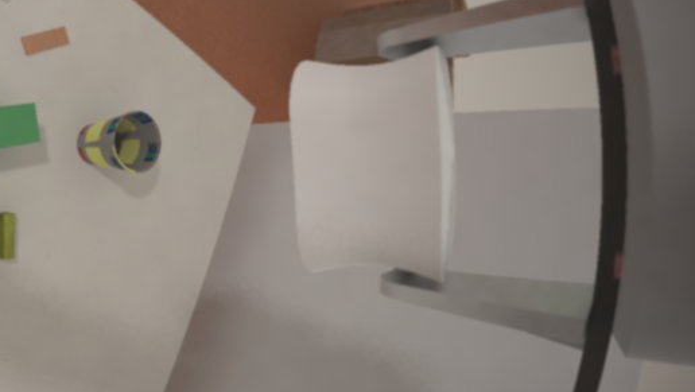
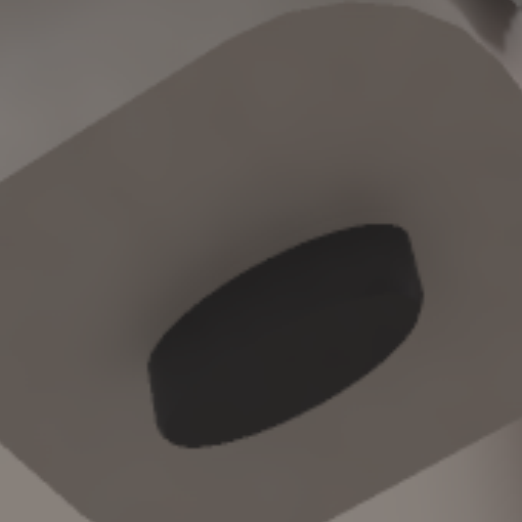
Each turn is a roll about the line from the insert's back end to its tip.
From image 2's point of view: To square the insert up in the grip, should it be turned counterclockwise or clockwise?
Counterclockwise

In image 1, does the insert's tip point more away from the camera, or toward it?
Away
